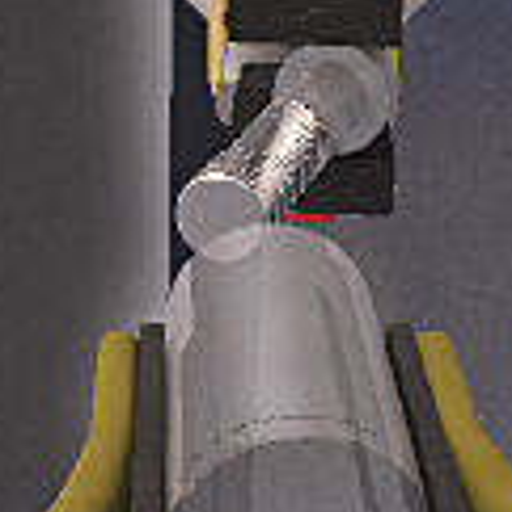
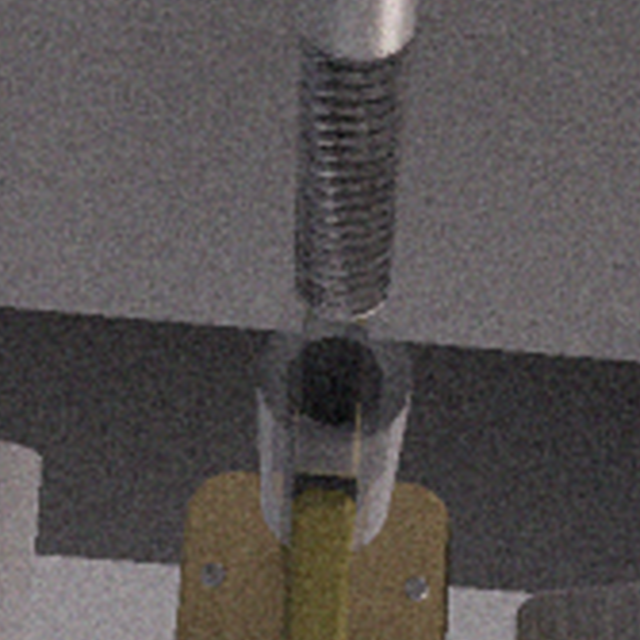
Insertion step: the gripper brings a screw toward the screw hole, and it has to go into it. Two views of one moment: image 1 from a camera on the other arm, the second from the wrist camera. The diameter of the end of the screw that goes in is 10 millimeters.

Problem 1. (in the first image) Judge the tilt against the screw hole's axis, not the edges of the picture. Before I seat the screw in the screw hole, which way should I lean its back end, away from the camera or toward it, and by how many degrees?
Toward the camera, by 3 degrees.
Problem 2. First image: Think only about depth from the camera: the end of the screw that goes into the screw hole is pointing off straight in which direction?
Toward the camera
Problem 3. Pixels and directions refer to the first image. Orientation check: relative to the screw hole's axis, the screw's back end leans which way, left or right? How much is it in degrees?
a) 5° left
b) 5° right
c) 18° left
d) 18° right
d
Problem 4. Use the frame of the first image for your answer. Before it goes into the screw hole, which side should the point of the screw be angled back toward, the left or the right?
It should be angled back toward the right.
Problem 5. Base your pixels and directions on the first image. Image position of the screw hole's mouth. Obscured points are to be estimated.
(269, 319)
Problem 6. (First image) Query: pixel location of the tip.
(219, 219)
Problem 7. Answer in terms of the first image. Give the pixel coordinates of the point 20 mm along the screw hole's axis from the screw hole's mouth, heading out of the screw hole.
(258, 237)
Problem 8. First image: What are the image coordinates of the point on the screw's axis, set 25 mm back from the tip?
(282, 150)
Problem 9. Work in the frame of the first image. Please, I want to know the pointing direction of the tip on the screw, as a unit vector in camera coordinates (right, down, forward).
[-0.32, 0.41, -0.85]
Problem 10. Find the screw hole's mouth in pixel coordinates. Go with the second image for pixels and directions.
(335, 373)
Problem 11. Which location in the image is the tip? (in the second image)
(341, 289)
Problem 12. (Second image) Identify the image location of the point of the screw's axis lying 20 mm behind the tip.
(351, 117)
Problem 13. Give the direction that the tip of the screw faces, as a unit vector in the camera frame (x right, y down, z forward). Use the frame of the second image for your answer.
[-0.01, 0.55, 0.84]
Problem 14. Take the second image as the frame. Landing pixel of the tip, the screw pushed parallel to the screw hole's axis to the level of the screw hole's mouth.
(331, 402)
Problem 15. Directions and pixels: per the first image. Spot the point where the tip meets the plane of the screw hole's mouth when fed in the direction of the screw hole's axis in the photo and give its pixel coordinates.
(227, 322)
